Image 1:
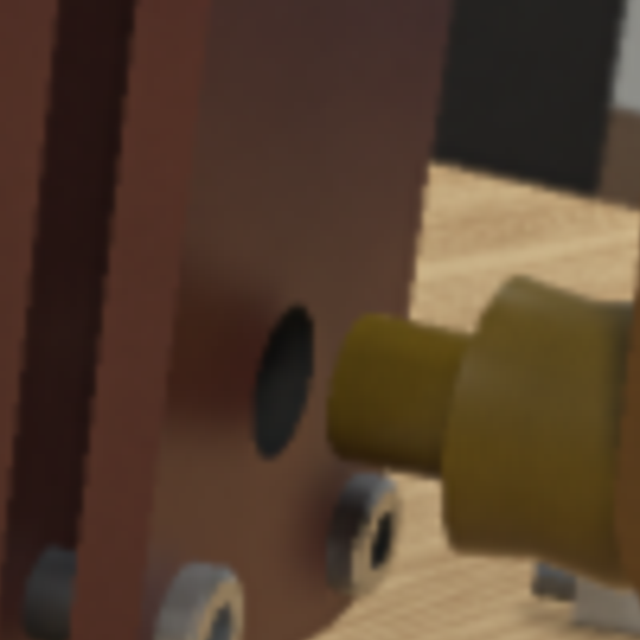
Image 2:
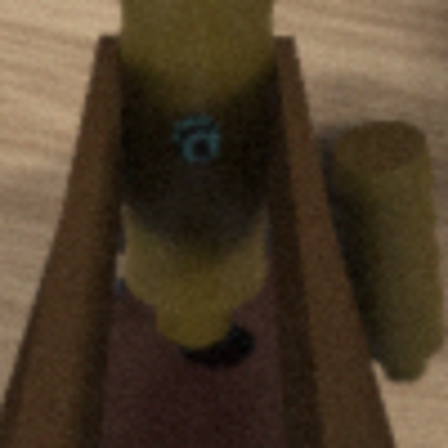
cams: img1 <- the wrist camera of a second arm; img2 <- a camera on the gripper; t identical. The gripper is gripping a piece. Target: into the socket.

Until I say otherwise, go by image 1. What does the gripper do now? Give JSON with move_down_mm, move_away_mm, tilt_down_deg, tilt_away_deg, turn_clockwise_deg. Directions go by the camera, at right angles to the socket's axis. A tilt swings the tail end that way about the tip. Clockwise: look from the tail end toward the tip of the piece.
{"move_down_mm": 0.6, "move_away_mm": -2.4, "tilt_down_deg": 0, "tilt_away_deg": 0, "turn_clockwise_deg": 0}
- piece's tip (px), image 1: x=354, y=386
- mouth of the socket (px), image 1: x=283, y=382
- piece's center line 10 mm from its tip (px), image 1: x=533, y=424
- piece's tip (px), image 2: x=194, y=323
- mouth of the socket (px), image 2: x=217, y=343
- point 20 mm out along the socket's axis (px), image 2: x=220, y=197
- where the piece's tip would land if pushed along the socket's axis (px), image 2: x=193, y=343
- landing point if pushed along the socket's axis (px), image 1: x=301, y=375
